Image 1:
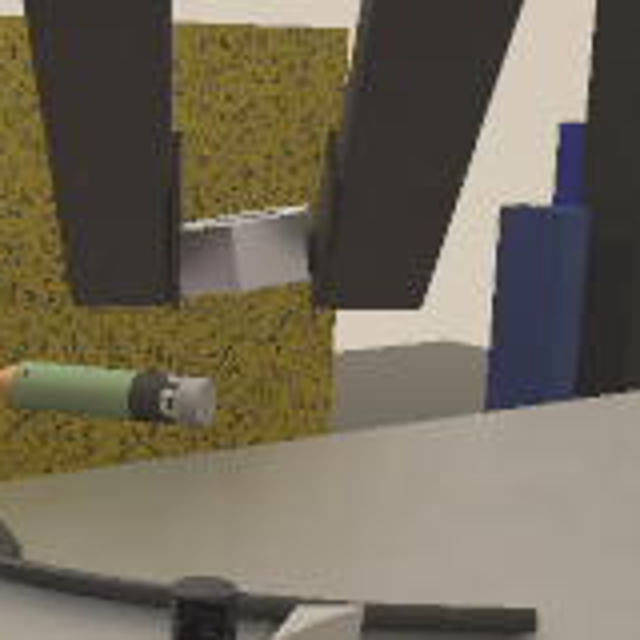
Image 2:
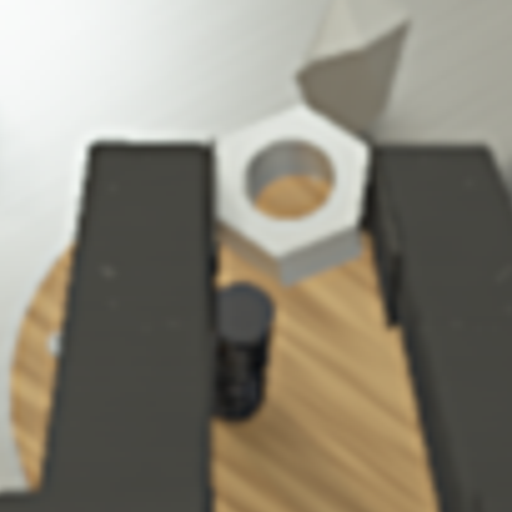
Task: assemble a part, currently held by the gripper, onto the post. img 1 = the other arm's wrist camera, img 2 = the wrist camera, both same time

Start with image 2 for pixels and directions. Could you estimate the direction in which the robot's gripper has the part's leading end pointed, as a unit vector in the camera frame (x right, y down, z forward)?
[0.09, 0.43, 0.90]
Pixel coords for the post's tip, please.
x=241, y=311
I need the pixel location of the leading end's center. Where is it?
x=297, y=214
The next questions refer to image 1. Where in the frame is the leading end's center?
x=251, y=282
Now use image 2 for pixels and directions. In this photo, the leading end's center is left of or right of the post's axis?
Right
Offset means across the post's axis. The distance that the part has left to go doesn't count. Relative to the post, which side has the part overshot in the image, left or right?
Right
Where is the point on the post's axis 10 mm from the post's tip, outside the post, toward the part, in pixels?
x=243, y=281
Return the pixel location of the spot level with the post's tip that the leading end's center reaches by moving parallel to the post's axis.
x=277, y=358
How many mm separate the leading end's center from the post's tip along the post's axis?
44.4 mm
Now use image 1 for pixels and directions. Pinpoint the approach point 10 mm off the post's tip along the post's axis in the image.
x=206, y=519
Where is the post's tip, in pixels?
x=204, y=586
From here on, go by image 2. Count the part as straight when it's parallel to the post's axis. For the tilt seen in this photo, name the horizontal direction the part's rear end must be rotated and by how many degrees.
Right, 9.7°
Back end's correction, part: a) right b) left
a
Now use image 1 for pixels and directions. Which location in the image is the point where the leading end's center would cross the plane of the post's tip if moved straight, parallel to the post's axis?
x=240, y=604
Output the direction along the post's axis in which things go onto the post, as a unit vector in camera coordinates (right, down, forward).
[0.00, 0.97, 0.24]
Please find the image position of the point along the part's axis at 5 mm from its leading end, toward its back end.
x=245, y=244
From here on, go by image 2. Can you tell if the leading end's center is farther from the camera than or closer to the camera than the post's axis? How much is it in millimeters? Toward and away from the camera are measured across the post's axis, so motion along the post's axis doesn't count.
6.6 mm closer
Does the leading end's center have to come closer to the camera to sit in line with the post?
No
